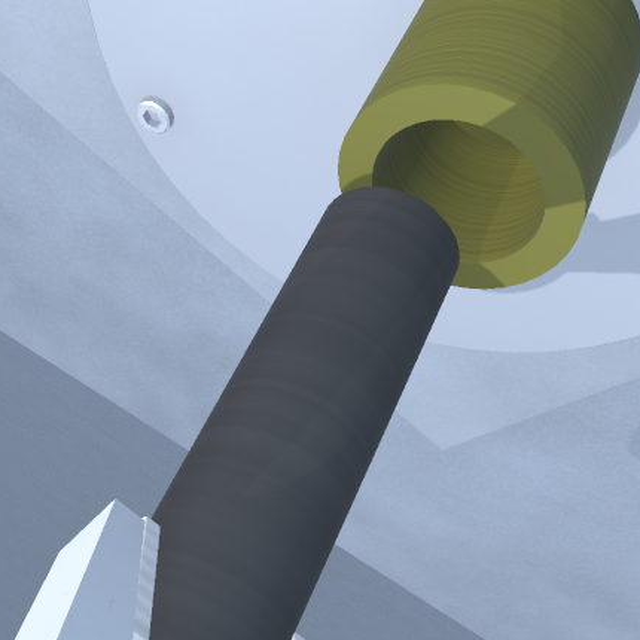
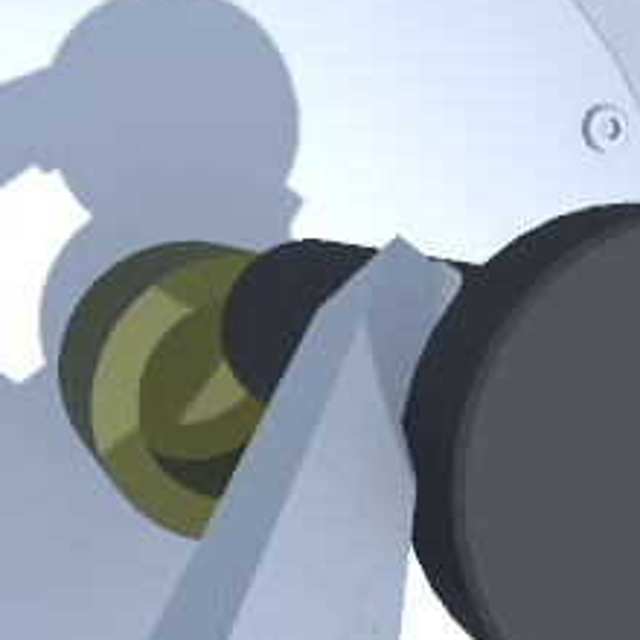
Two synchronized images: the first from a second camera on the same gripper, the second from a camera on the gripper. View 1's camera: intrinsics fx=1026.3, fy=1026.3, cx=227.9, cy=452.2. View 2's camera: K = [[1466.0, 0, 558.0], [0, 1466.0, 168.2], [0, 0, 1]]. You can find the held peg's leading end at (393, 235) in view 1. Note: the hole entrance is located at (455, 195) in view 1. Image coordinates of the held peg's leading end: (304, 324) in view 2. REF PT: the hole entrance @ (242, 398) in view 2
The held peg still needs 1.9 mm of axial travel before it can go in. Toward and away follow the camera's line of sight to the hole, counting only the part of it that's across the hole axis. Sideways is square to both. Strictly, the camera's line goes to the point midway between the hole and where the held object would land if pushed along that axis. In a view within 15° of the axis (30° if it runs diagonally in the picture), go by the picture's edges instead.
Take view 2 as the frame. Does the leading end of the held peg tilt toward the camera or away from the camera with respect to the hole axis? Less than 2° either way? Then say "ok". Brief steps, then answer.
If it were straight, the held peg would be seen about 16° from end-on
It's seen about 16° from end-on
Its tail end leans 16 - 16 = 0°
Answer: ok

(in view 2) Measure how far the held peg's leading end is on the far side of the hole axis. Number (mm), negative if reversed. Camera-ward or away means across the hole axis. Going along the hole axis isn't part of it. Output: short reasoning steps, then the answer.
View 2: leading end at (304, 324), hole at (242, 398)
View 1: leading end at (393, 235), hole at (455, 195)
Let g be the gap along the axis, d the offset away from view 2's camera, and s the offset downward in view 2
s ≈ -10.3 mm
In view 2 it looks 1.2 mm out along the axis: 0.26 g + 0.96 d + 0.11 s = 1.2
In view 1 it looks 8.0 mm out along the axis: 0.68 g - 0.25 d - 0.69 s = 8.0
Solving: g = 2.0 mm, d = 1.9 mm
Answer: +1.9

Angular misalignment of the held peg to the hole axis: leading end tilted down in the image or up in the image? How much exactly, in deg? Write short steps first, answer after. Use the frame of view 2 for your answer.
Leading end at (304, 324)
50 mm back along its center line: (463, 383)
If it were straight, that would be at (463, 383)
The difference has a component of 0.0 px up in the image
At about 12.42 px/mm, that's 0.0 / 12.42 = 0.0 mm
Its tail end leans asin(0.0 / 50) = 0° that way
Answer: 0°

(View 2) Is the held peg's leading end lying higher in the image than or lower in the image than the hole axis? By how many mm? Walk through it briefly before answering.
Leading end at (304, 324), hole at (242, 398)
Gap along the axis ≈ 1.9 mm
Pushed straight in, it lands at (299, 322)
Its miss has a component of 93.0 px up in the image
Scale that way ≈ 9.06 px/mm
Offset = 93.0 / 9.06 = 10.3 mm
Answer: higher, 10.3 mm

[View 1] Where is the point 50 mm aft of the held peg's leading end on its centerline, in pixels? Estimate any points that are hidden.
(243, 531)

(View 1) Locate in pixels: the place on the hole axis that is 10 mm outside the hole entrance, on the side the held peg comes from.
(431, 247)

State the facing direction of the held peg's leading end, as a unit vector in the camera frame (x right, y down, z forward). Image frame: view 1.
[0.41, -0.77, 0.49]

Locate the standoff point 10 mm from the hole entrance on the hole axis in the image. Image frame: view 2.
(263, 411)

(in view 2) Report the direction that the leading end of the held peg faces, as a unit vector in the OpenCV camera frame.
[-0.42, 0.00, 0.91]

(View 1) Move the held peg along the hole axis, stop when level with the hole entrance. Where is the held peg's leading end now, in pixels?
(398, 226)
